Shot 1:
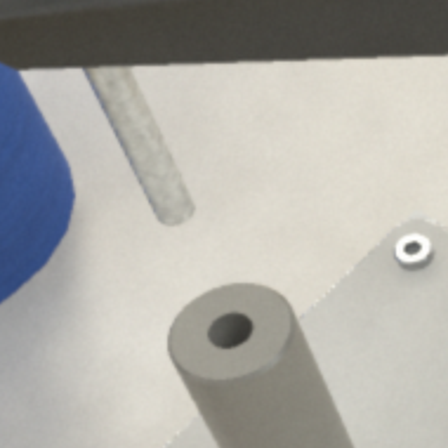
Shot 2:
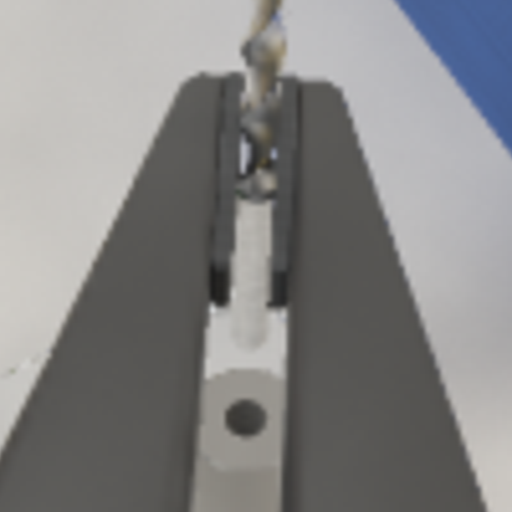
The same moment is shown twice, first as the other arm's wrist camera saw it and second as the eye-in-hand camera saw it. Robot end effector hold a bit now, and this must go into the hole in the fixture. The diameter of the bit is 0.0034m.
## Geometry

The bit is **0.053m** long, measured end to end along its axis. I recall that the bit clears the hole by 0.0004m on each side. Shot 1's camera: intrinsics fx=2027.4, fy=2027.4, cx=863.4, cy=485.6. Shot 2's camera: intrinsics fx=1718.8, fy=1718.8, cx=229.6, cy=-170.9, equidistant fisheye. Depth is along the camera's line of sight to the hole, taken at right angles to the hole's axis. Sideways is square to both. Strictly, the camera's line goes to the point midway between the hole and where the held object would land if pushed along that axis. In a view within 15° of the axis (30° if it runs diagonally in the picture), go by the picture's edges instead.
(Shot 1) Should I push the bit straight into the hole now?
Yes. It's lined up and straight, so slide it straight in.
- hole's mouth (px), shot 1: (230, 330)
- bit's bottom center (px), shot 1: (176, 213)
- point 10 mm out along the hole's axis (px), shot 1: (196, 262)
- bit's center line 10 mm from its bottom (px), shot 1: (138, 133)
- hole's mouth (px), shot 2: (245, 418)
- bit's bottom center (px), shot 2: (249, 336)
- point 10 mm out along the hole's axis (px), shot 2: (248, 368)
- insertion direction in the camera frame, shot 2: [-0.01, 0.73, 0.68]
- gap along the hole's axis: 16.5 mm
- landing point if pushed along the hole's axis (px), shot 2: (245, 421)
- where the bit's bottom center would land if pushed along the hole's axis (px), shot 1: (233, 329)
